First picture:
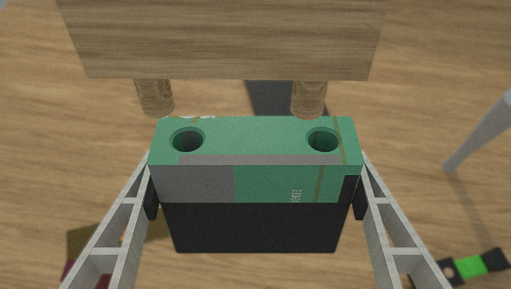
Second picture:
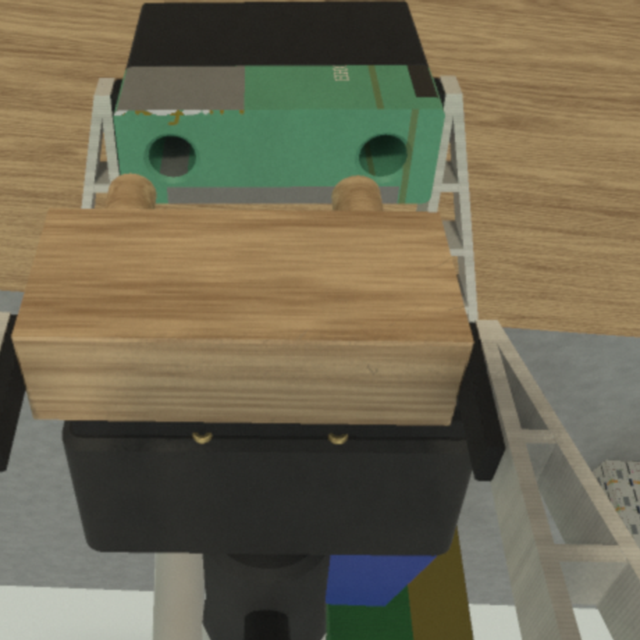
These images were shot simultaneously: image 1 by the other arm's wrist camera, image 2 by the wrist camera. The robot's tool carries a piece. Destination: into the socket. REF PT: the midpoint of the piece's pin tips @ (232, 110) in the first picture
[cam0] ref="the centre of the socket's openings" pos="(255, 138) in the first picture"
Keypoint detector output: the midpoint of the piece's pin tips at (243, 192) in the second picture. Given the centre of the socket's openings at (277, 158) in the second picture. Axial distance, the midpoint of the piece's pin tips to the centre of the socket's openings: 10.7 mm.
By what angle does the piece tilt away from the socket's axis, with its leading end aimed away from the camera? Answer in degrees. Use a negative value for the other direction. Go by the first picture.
2

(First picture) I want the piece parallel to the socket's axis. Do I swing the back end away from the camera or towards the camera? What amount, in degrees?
away, 2°

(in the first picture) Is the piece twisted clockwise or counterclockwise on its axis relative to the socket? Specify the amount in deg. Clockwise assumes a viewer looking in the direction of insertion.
clockwise, 1°

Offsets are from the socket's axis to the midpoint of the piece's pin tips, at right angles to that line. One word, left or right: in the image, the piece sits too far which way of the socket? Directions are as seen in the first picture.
left

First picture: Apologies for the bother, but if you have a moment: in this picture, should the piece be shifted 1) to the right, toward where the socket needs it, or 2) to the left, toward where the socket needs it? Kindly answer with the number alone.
1
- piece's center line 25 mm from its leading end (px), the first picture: (227, 20)
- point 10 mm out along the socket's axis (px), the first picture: (255, 111)
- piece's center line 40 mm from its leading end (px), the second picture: (241, 362)
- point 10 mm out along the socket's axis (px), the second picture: (278, 189)
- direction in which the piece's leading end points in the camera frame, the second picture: [0.02, -0.70, 0.71]
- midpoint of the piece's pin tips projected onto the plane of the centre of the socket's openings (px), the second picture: (244, 159)
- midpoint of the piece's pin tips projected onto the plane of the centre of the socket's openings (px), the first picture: (234, 139)

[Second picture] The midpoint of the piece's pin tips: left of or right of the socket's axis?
left
